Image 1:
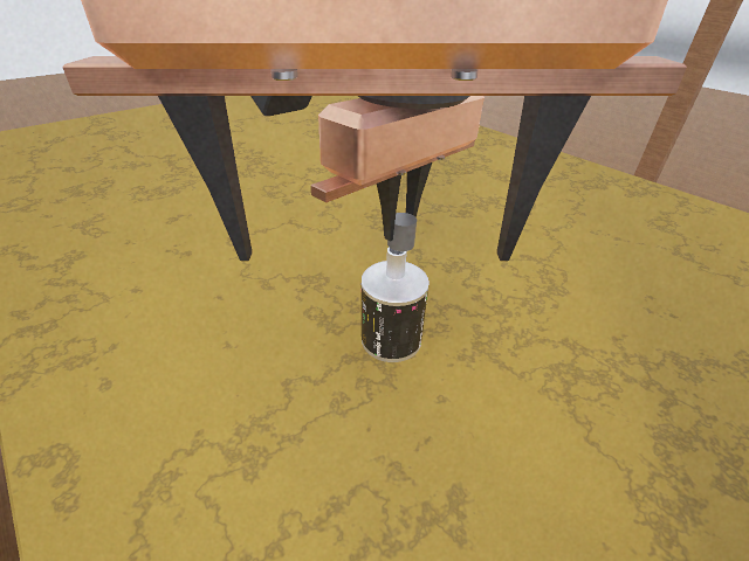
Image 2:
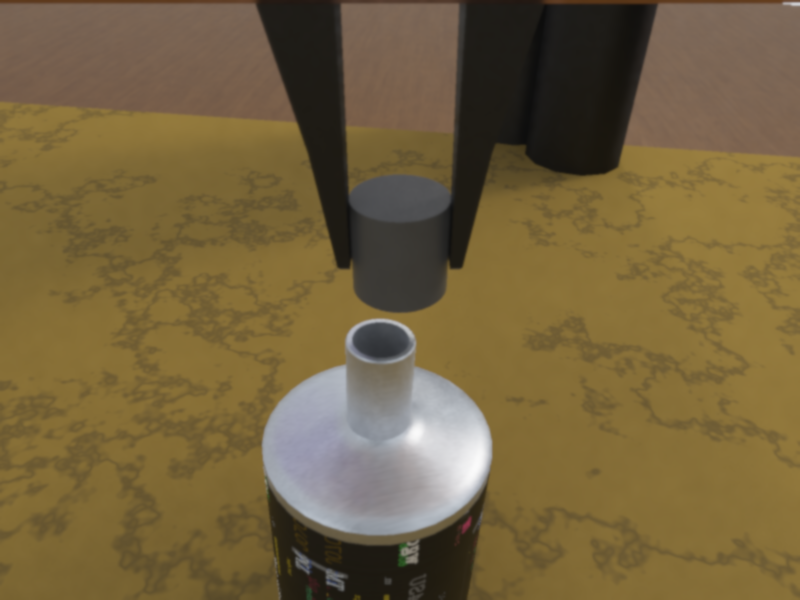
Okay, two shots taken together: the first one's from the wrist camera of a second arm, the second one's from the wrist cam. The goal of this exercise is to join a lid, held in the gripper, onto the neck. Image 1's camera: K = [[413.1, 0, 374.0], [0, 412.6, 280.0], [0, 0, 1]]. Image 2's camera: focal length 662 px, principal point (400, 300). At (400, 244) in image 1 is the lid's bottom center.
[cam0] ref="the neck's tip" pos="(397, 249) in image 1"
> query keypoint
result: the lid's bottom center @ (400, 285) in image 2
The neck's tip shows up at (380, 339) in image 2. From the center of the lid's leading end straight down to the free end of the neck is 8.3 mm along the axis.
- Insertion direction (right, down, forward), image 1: [-0.02, 0.78, 0.62]
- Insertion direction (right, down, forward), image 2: [-0.04, 0.81, 0.58]
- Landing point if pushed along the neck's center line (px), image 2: (398, 321)
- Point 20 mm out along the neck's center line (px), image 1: (398, 223)
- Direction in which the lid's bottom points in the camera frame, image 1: [-0.03, 0.80, 0.59]
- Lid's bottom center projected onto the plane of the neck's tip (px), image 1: (400, 255)
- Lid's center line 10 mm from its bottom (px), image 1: (401, 230)
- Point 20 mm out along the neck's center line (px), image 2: (383, 246)
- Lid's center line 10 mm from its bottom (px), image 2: (400, 239)
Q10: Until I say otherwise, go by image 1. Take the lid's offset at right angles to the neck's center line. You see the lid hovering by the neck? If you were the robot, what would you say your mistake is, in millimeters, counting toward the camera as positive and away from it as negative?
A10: +6.0 mm
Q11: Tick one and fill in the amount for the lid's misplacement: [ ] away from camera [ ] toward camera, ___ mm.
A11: Toward camera, 6.0 mm
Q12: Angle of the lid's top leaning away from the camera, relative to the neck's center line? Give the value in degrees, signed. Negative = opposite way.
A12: 2
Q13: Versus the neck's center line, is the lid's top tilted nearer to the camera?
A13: No
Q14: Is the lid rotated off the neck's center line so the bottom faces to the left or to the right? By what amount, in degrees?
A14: Left, 1 degree
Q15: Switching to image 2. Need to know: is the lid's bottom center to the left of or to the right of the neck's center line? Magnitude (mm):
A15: Right, 3.2 mm
